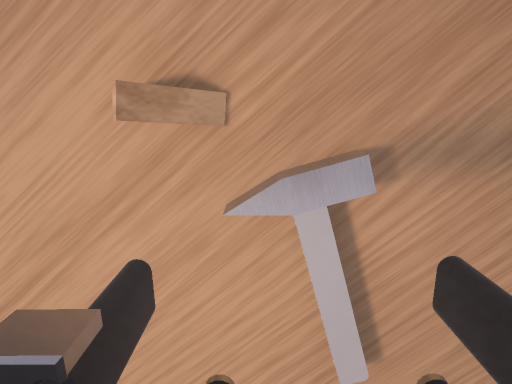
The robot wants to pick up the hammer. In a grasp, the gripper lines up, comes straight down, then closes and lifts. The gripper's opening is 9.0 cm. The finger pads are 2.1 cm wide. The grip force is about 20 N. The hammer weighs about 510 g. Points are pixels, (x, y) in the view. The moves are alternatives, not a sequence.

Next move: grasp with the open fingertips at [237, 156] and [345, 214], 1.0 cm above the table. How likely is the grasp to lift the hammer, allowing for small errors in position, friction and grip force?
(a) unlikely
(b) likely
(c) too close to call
c

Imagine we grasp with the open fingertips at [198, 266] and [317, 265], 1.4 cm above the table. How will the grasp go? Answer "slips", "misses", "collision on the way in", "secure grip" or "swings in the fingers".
collision on the way in
